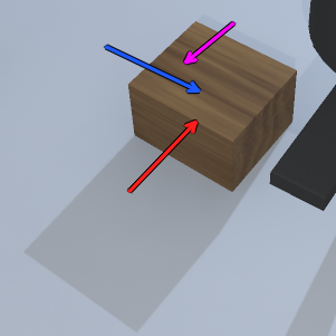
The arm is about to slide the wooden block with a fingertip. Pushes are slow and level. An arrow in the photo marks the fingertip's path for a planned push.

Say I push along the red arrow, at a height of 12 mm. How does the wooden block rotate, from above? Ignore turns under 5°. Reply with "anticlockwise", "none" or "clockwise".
none
